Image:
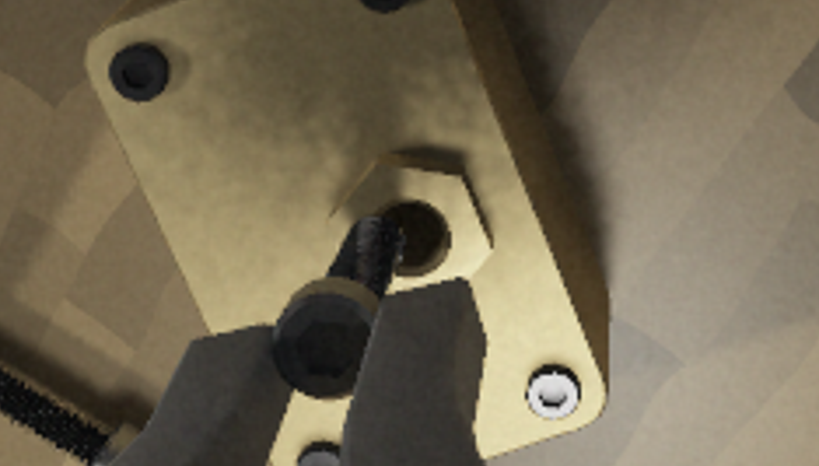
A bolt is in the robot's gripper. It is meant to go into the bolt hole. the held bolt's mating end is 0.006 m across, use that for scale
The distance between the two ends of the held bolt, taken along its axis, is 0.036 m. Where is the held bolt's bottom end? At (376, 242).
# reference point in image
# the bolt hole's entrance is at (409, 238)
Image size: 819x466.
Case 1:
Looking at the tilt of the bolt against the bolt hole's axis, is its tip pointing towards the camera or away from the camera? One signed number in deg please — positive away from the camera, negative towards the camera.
7
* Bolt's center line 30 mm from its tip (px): (336, 328)
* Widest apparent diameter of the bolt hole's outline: 70 px
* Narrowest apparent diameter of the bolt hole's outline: 65 px
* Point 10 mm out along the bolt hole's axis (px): (398, 275)
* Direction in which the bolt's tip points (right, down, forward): [0.01, -0.22, 0.98]
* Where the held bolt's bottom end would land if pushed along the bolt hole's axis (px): (378, 236)
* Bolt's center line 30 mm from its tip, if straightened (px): (333, 368)
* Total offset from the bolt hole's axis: 3.1 mm
